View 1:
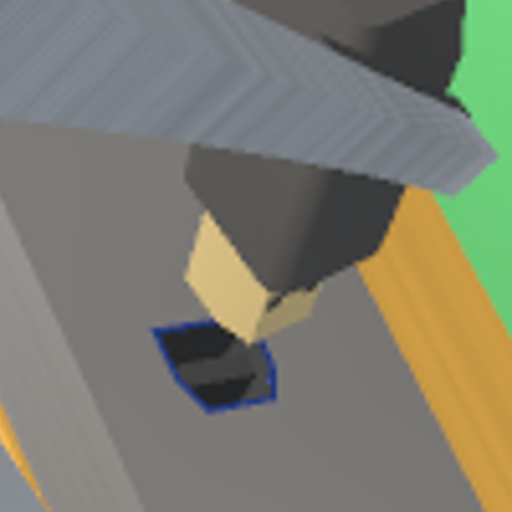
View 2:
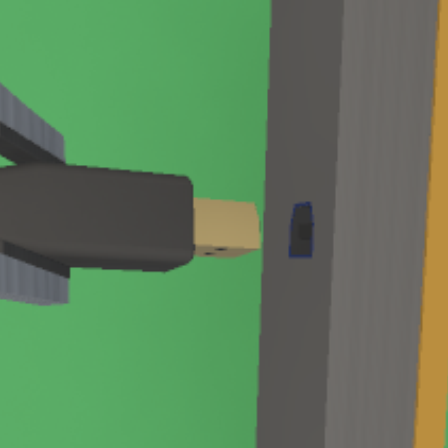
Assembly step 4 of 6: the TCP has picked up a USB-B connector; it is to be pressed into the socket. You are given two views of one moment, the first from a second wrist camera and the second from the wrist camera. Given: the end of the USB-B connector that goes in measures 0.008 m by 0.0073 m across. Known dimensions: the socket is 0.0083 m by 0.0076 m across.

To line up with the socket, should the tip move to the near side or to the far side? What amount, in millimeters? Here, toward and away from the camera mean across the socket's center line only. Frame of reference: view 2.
far side, 0.5 mm
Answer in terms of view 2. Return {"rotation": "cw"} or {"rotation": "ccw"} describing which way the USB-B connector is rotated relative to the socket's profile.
{"rotation": "ccw"}
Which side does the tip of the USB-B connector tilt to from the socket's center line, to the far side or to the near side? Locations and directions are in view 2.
far side
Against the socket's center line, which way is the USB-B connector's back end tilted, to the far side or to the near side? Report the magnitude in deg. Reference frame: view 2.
near side, 11°
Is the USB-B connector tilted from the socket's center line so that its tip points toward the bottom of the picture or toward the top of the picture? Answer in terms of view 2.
down
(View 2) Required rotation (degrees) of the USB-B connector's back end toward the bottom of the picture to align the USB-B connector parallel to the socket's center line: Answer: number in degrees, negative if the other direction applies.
2
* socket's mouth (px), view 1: x=221, y=363
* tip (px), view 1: x=253, y=295
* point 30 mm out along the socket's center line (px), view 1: x=358, y=128
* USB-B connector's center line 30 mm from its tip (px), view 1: x=333, y=63
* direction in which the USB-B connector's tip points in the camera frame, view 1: [-0.28, 0.46, 0.84]
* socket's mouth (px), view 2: x=301, y=230
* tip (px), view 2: x=246, y=230
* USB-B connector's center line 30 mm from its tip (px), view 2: x=66, y=217
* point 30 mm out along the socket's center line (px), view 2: x=116, y=225
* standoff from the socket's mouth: 9.3 mm
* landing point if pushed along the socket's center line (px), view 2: x=302, y=232
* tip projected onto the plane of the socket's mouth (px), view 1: x=214, y=362
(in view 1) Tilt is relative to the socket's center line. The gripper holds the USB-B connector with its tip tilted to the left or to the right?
The tip is tilted to the right.
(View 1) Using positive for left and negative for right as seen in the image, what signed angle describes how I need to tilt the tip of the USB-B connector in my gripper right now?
6°
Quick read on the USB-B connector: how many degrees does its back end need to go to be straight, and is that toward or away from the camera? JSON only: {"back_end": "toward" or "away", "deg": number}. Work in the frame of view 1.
{"back_end": "away", "deg": 10}
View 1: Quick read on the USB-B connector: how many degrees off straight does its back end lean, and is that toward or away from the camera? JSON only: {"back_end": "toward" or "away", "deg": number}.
{"back_end": "toward", "deg": 10}
